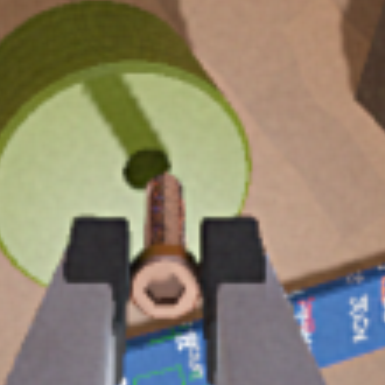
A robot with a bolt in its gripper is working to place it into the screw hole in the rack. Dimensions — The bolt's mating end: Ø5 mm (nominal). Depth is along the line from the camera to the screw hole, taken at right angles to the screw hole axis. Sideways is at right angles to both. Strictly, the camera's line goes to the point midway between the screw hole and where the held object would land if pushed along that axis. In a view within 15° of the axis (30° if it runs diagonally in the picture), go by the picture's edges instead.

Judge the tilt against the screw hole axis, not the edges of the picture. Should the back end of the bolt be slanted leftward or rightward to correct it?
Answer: It should be slanted rightward.
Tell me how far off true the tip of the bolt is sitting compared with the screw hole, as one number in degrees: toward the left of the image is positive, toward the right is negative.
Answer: -10°
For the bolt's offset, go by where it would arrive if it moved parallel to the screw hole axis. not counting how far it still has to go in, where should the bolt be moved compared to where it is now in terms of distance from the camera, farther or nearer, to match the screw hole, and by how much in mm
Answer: nearer, 2.2 mm
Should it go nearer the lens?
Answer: Yes
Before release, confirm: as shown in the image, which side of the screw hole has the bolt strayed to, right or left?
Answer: Right
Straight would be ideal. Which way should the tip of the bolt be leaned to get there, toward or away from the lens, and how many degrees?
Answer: Toward the lens, 13°
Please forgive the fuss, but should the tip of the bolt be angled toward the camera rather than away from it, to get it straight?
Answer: Yes
